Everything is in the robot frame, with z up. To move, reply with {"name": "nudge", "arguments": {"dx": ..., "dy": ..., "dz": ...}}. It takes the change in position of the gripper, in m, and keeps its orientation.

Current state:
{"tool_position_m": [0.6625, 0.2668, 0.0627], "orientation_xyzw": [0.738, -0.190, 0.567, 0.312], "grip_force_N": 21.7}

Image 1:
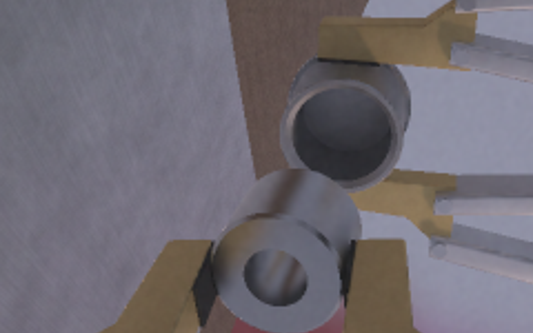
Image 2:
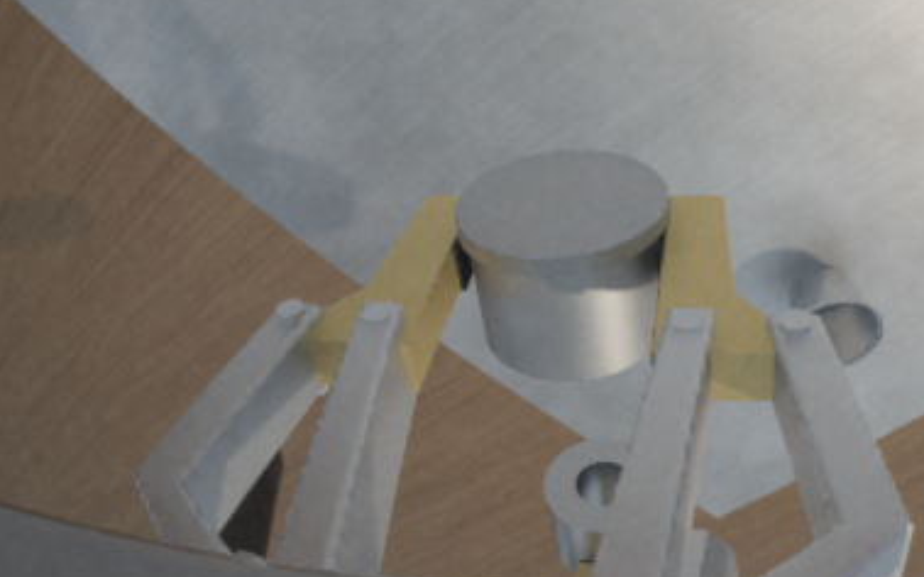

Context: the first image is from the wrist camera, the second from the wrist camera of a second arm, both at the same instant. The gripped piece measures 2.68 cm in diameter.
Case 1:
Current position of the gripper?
[0.6625, 0.2668, 0.0627]
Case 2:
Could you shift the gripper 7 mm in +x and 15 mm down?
{"name": "nudge", "arguments": {"dx": 0.0070, "dy": 0.0000, "dz": -0.0150}}
